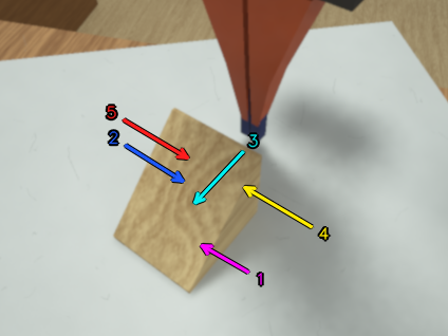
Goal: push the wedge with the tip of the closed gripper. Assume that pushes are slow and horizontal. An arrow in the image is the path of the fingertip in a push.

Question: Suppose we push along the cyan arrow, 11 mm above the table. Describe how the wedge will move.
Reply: It slides along with almost no turn.
